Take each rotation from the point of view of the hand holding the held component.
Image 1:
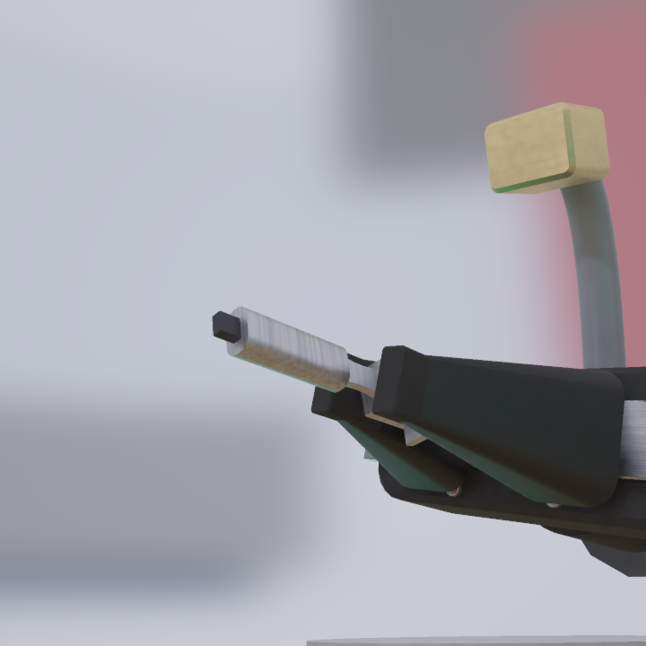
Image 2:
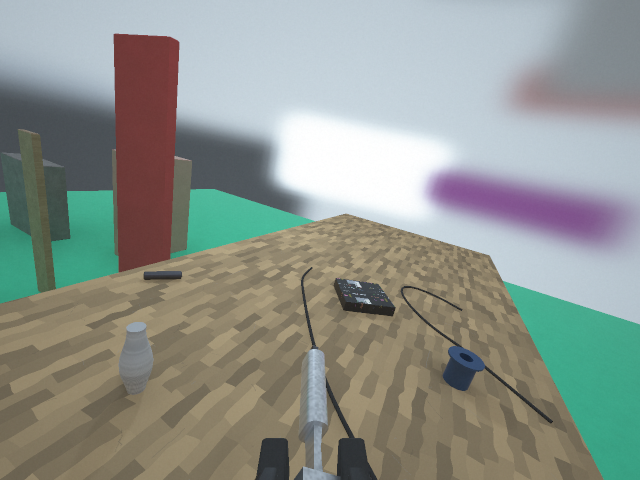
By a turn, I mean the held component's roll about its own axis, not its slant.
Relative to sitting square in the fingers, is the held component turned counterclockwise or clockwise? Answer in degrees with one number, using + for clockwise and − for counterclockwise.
+25
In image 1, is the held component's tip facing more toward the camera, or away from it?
Toward
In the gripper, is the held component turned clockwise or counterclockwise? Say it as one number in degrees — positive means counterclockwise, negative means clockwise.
-25
